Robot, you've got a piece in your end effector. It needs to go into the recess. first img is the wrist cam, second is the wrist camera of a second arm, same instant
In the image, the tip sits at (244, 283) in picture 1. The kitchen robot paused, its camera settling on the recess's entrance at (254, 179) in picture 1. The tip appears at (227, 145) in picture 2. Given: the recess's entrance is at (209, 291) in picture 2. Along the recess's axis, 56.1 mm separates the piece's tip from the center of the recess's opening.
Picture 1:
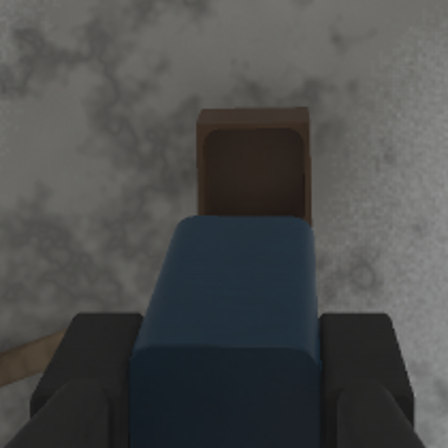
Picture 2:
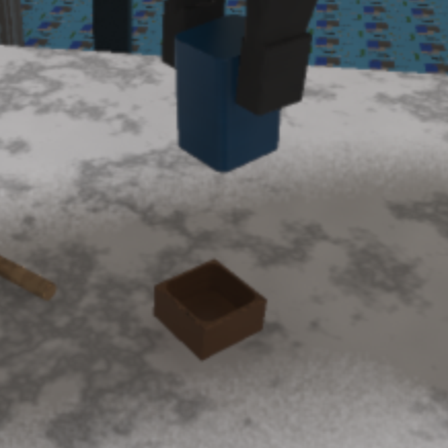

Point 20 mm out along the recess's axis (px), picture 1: (251, 209)
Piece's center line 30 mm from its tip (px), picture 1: (227, 414)
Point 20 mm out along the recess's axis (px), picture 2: (214, 244)
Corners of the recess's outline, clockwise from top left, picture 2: (160, 285), (214, 261), (260, 297), (205, 325)
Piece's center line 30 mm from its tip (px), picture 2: (228, 49)
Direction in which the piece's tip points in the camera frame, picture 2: [0.13, 0.78, 0.61]
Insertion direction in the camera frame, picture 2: [0.05, 0.80, 0.60]
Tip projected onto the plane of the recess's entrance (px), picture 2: (212, 290)
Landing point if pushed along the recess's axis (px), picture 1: (254, 174)
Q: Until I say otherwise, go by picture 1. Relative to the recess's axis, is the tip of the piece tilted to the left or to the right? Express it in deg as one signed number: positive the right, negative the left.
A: 1
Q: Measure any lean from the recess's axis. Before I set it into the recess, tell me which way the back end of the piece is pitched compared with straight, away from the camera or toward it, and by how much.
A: Away from the camera by 4°
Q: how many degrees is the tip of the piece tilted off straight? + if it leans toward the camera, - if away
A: +4°
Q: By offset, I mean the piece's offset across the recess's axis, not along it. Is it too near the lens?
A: Yes
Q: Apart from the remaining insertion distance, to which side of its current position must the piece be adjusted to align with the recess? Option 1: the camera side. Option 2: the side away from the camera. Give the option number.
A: 2
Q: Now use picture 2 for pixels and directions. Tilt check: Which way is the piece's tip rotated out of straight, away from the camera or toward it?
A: The tip is rotated 2° away from the camera.
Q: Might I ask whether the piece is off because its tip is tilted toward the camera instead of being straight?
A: No
